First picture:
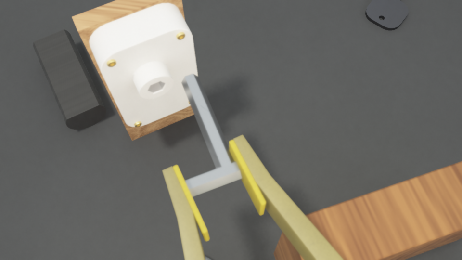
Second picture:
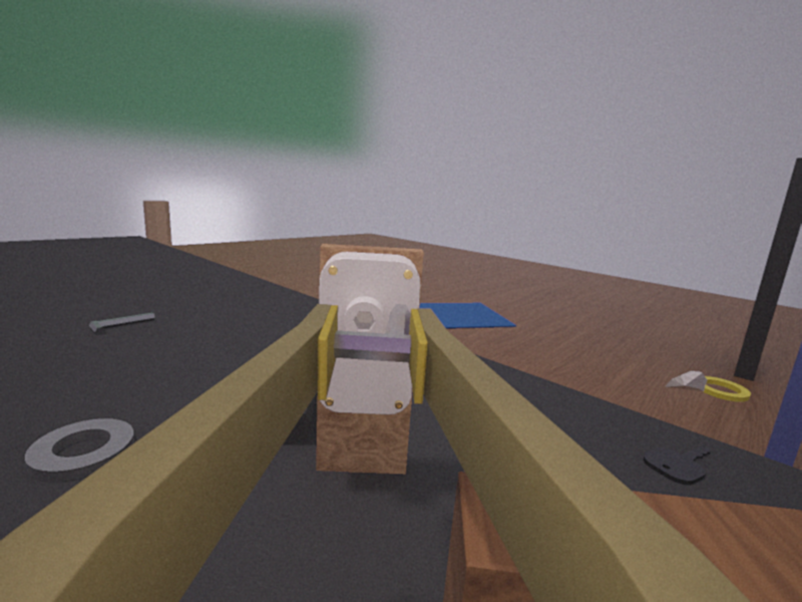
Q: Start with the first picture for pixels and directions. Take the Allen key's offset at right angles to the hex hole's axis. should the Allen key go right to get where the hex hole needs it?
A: no

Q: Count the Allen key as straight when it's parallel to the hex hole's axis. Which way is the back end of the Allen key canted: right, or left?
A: It's canted left.

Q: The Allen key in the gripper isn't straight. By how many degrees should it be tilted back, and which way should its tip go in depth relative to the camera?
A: 6°, tip toward the camera

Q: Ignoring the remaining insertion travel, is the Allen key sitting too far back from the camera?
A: No.

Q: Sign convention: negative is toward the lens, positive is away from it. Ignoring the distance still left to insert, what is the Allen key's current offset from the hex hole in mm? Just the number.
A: -4.5

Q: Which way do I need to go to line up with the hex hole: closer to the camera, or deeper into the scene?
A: Deeper into the scene.
